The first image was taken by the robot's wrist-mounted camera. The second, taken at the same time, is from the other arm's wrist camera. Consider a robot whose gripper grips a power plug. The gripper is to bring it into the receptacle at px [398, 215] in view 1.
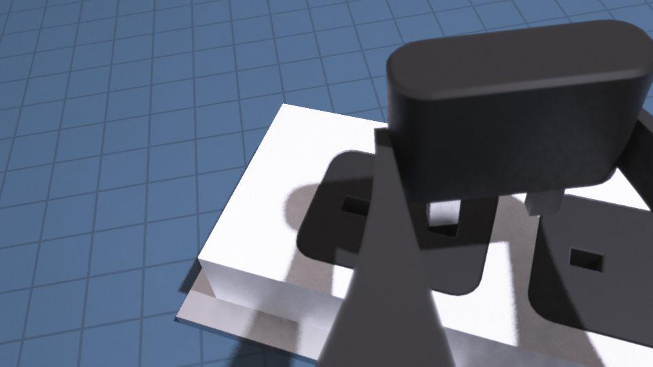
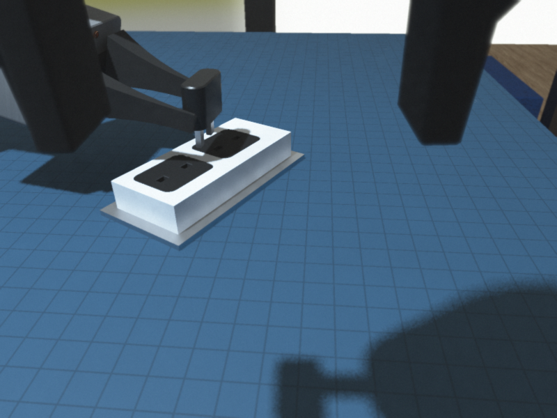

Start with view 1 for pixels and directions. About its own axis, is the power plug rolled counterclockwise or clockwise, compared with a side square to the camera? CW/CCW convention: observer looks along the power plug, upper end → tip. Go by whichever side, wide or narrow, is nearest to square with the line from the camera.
Counterclockwise
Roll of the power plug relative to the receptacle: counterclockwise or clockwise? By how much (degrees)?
23 degrees counterclockwise
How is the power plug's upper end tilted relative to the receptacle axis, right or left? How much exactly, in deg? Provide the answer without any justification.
2 degrees left
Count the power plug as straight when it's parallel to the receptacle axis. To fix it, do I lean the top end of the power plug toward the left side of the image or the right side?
Right side
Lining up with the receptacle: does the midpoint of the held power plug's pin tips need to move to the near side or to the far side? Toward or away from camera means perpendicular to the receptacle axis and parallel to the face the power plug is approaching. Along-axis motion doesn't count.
Far side
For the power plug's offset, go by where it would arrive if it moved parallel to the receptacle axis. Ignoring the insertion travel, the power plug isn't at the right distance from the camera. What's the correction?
Move it farther from the camera.
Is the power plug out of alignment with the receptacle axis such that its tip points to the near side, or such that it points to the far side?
Near side
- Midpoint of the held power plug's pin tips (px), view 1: x=490, y=214
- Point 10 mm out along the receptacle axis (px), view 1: x=399, y=190
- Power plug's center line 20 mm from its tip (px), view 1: x=502, y=152
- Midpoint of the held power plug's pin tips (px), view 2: x=205, y=139
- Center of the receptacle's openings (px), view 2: x=226, y=142
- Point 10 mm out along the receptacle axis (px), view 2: x=225, y=130
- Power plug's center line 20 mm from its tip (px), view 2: x=203, y=112
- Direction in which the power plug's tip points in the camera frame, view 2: [-0.03, 0.85, 0.53]
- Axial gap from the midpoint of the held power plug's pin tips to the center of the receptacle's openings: 10.1 mm
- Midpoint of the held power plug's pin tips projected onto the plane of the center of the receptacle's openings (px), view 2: x=206, y=152
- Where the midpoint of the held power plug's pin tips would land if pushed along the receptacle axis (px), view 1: x=484, y=239
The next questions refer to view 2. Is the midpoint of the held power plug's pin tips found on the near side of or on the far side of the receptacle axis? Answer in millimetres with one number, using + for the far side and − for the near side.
-15.0
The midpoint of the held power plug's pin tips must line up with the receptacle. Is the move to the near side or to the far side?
Far side
